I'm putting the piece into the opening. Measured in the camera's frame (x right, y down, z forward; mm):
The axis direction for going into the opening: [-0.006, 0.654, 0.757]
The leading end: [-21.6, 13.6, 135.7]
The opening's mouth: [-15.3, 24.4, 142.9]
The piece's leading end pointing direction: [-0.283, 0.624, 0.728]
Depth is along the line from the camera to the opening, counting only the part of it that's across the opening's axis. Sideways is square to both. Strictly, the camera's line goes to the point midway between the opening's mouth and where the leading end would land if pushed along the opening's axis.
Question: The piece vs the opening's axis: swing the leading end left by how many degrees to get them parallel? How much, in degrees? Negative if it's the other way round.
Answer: -16
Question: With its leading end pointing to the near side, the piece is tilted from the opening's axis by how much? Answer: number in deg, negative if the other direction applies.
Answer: -4
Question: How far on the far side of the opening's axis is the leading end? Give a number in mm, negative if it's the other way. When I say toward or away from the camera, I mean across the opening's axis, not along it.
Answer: +5
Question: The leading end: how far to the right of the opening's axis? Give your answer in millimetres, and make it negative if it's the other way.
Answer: -5
